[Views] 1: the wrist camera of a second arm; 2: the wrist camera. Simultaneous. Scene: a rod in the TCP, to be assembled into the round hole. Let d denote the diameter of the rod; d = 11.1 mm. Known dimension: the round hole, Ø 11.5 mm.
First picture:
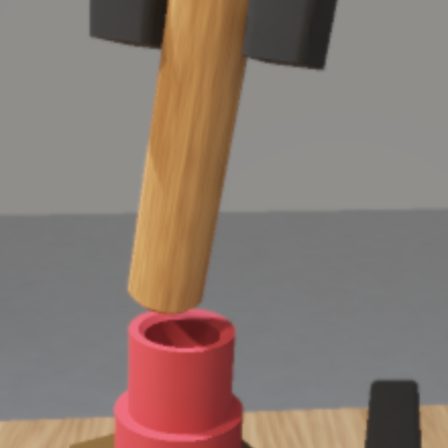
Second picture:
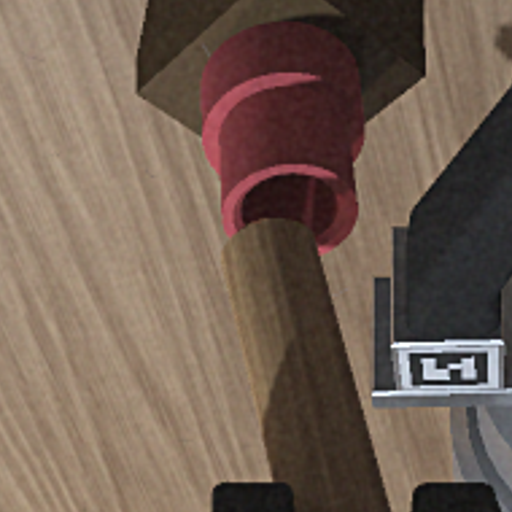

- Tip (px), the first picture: (164, 298)
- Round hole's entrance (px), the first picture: (182, 329)
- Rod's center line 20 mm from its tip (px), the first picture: (184, 179)
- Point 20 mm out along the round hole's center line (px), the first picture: (187, 202)
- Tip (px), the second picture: (265, 241)
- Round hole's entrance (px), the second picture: (289, 214)
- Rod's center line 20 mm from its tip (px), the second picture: (302, 385)
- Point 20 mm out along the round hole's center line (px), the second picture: (299, 342)
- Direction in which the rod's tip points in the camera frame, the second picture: [-0.15, -0.82, 0.55]
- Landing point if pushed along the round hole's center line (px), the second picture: (263, 214)
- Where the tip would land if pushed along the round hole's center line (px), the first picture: (164, 325)

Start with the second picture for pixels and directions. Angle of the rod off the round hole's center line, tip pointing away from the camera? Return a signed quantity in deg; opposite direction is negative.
-8

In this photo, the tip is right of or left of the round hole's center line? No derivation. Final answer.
Left

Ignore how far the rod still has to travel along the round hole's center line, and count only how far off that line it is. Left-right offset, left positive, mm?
3.0 mm

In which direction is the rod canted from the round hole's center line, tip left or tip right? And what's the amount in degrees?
9° left

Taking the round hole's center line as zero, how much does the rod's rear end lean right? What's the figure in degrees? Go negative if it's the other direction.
9

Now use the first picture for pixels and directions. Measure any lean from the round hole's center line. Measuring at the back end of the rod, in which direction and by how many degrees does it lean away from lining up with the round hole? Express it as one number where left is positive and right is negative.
-7°

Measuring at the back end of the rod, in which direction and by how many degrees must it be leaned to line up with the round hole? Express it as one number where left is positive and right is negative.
+7°
